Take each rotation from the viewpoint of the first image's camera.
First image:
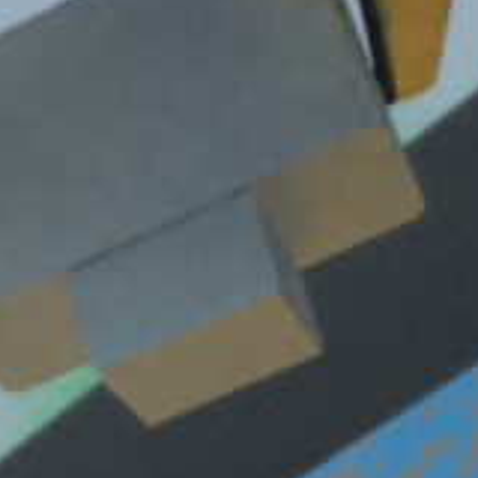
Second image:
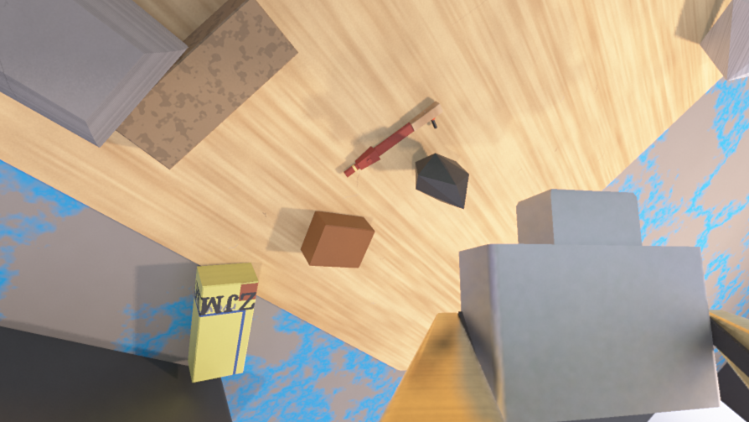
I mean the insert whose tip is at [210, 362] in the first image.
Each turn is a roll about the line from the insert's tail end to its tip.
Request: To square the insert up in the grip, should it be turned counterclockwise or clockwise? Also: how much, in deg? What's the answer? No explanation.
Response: Clockwise, 12°
